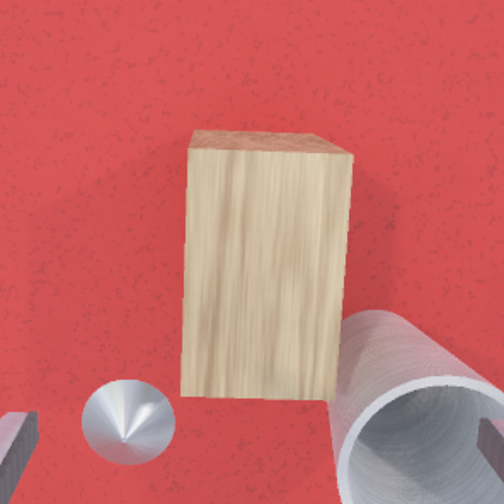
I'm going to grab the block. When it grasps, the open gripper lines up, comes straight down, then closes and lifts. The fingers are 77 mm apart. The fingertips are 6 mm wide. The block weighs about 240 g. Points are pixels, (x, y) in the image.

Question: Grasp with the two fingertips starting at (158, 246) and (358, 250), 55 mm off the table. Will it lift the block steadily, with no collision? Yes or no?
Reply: Yes
